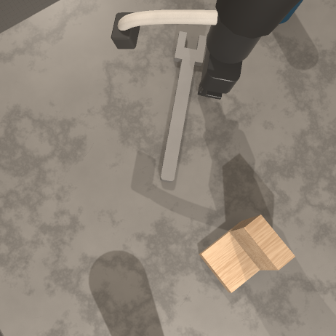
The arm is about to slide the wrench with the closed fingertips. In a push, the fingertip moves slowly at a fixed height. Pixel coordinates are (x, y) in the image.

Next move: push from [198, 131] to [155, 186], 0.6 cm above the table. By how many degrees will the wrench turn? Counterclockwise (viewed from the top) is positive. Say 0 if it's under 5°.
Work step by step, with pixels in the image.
In the image, it goes mostly down.
The center of mass is at [181, 99].
The push's line passes right of the center of mass.
Pushing down, right of the center of mass, turns it clockwise.
Answer: -8
